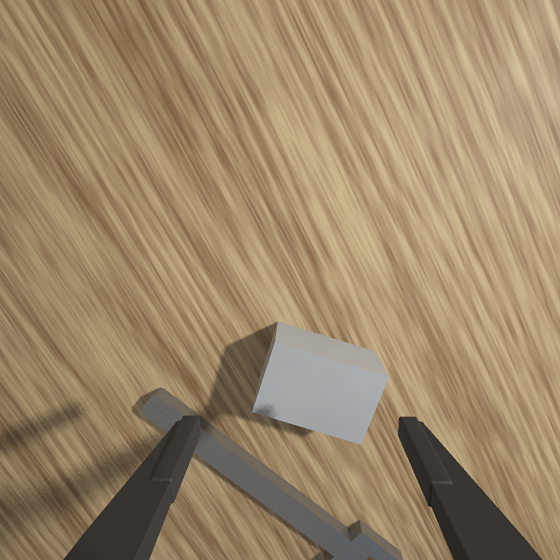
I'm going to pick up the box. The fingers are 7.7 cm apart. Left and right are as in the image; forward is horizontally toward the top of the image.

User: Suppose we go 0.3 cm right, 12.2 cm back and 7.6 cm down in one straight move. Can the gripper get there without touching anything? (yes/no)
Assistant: yes
